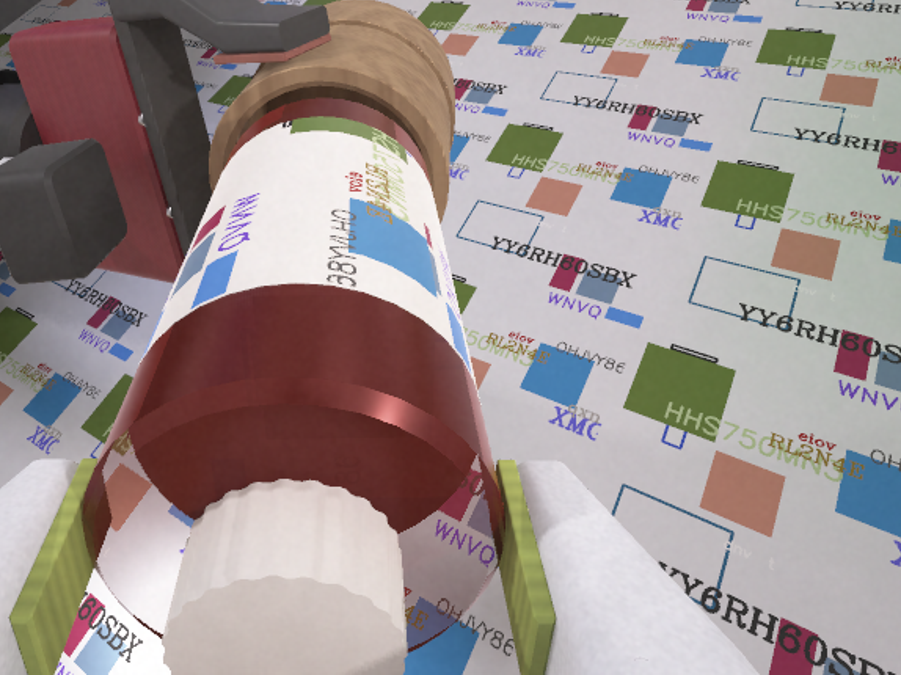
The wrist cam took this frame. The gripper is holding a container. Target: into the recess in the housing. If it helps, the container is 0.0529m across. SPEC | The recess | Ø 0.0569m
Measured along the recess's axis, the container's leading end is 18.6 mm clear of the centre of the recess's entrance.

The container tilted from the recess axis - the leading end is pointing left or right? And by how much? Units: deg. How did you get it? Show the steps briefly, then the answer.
Leading end at (327, 194)
50 mm back along its center line: (316, 307)
If it were straight, that would be at (284, 310)
The difference has a component of 28.5 px right
At about 5.19 px/mm, that's 28.5 / 5.19 = 5.5 mm
Its rear end leans asin(5.5 / 50) = 6° that way, so its leading end points left
=> left, 6°
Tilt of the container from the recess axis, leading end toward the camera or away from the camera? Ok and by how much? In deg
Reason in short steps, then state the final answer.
If it were straight, the container would be seen about 29° from end-on
It's seen about 26° from end-on
Its rear end leans 29 - 26 = 3° toward the camera, so its leading end points away from the camera
=> away, 3°
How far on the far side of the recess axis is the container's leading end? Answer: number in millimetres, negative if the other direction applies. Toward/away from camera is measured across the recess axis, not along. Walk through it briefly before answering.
Leading end at (327, 194), recess at (326, 183)
Gap along the axis ≈ 18.6 mm
Pushed straight in, it lands at (337, 164)
Its miss has a component of 22.2 px toward the camera
Scale that way ≈ 3.15 px/mm
Offset = 22.2 / 3.15 = 7.0 mm
=> -7.0
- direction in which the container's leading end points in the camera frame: [-0.01, -0.43, 0.90]
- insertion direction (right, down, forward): [0.12, -0.45, 0.89]
